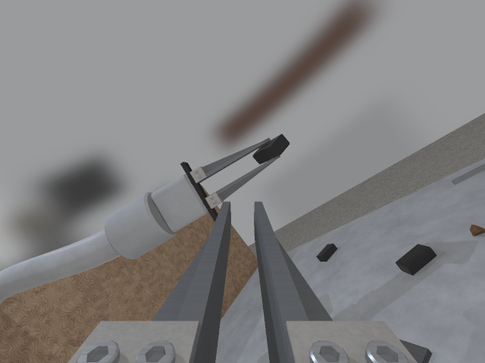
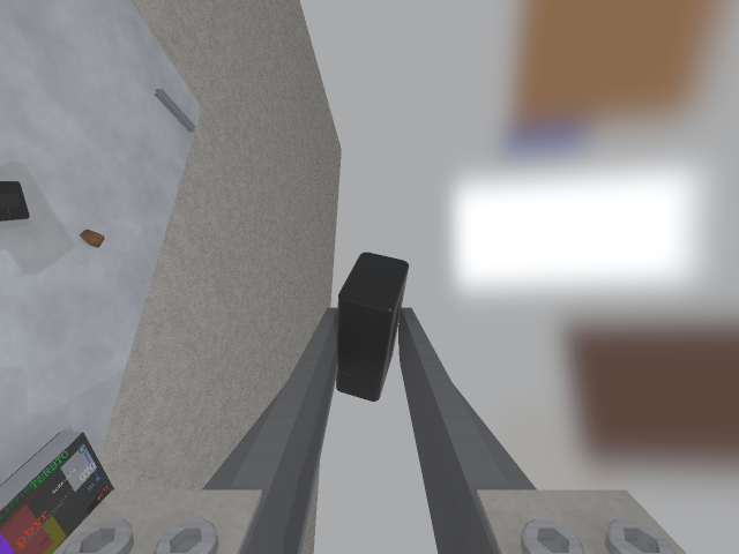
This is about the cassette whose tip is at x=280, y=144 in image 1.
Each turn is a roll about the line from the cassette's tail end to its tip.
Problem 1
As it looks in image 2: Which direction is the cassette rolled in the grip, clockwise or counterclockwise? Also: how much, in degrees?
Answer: Clockwise, 16.1 degrees

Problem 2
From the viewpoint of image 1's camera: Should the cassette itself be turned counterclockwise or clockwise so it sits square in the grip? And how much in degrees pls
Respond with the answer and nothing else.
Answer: Clockwise, 16.1 degrees

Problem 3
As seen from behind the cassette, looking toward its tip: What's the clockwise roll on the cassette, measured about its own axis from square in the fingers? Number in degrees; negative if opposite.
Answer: +16.1

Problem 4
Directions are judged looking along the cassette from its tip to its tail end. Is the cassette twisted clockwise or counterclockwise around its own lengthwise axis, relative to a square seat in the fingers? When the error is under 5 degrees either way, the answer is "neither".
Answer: Counterclockwise
